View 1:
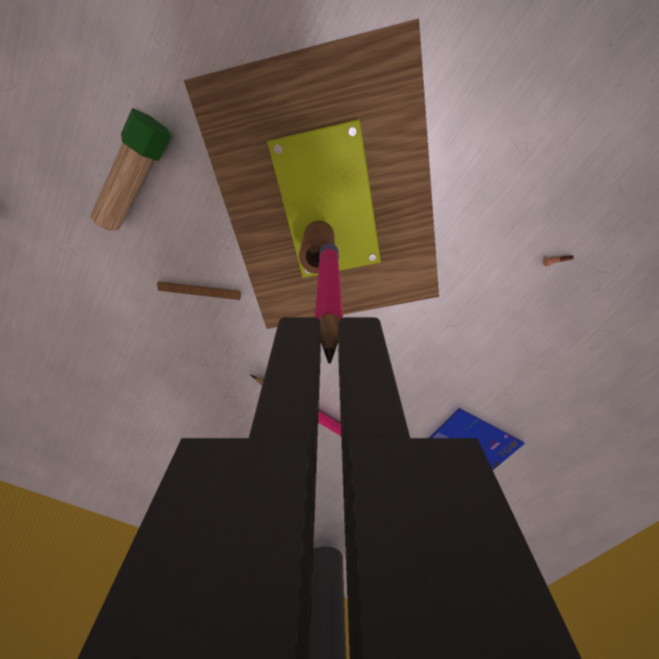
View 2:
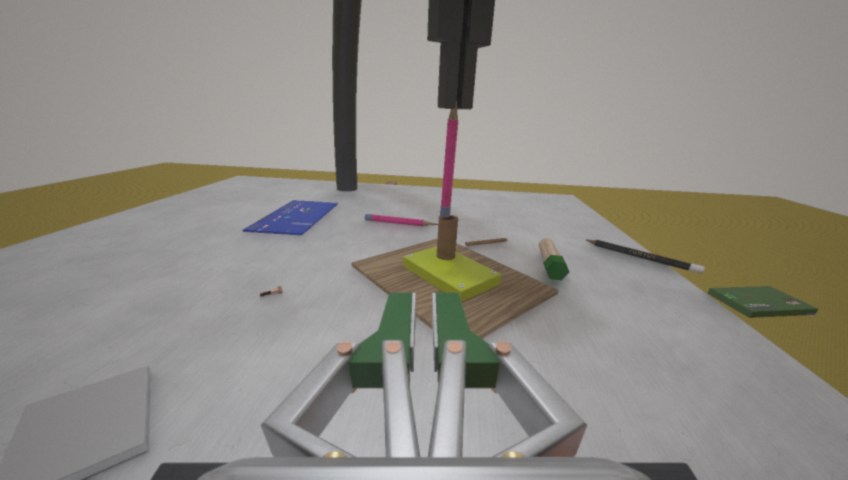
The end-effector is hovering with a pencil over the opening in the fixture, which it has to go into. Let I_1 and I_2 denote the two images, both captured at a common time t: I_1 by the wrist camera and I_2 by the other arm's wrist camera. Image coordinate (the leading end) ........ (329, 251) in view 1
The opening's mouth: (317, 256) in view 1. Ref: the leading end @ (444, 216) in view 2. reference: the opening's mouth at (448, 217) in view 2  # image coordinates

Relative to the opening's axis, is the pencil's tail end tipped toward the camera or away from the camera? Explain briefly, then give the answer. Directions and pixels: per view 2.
If it were straight, the pencil would be seen about 72° from end-on
It's seen about 70° from end-on
Its tail end leans 72 - 70 = 2° toward the camera, so its leading end points away from the camera
=> Toward
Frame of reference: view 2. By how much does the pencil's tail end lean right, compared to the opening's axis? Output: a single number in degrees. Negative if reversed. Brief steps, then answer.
Leading end at (444, 216)
50 mm back along its center line: (449, 167)
If it were straight, that would be at (448, 167)
The difference has a component of 0.9 px right
At about 1.03 px/mm, that's 0.9 / 1.03 = 0.9 mm
Its tail end leans asin(0.9 / 50) = 1° that way, so its leading end points left
=> 1
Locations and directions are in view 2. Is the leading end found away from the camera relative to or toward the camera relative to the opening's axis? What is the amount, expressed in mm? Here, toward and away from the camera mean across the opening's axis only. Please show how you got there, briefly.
View 2: leading end at (444, 216), opening at (448, 217)
View 1: leading end at (329, 251), opening at (317, 256)
Let g be the gap along the axis, d the offset away from view 2's camera, and s the offset to the right in view 2
s ≈ -3.8 mm
In view 2 it looks 1.2 mm out along the axis: 0.95 g + 0.31 d = 1.2
In view 1 it looks -3.3 mm out along the axis: 0.31 g + 0.85 d - 0.42 s = -3.3
Solving: g = 3.6 mm, d = -7.1 mm
=> Toward, 7.1 mm
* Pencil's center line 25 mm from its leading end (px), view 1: (329, 265)
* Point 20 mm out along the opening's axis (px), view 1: (316, 268)
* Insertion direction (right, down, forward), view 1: [0.00, -0.48, 0.87]
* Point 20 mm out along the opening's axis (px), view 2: (449, 199)
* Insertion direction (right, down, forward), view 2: [-0.04, 0.93, 0.38]
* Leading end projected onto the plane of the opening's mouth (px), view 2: (444, 219)
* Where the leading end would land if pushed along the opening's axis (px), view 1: (329, 250)
